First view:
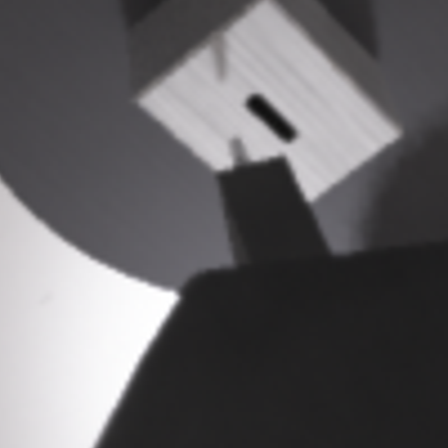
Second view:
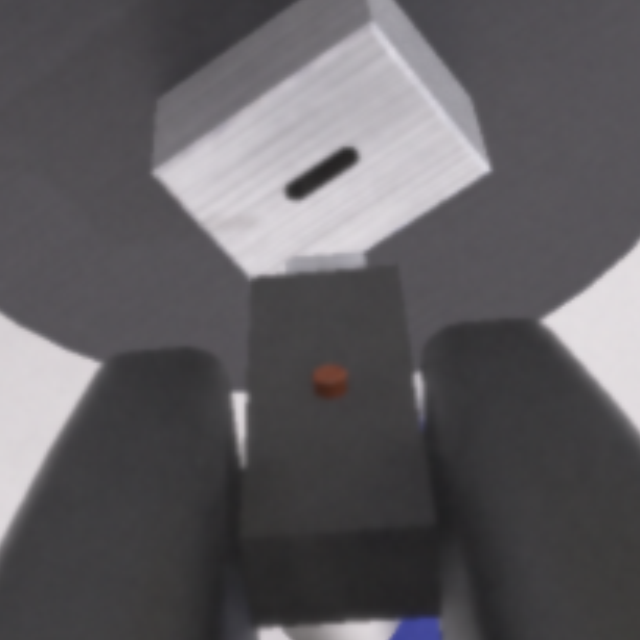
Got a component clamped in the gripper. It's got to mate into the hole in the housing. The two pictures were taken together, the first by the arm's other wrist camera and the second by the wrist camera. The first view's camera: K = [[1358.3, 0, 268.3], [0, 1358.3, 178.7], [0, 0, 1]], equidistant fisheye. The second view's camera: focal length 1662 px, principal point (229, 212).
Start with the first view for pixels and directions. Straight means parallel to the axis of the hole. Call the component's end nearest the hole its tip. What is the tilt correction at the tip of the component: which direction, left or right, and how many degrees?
Right, 7°
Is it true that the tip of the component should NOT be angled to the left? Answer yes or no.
yes
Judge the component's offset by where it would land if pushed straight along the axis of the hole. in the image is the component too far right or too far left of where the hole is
too far left
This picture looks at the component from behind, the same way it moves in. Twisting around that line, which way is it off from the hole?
Clockwise.
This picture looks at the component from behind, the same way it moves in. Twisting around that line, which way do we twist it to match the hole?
Counterclockwise.
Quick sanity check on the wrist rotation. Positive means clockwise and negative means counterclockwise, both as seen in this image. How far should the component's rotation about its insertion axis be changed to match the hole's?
-32°
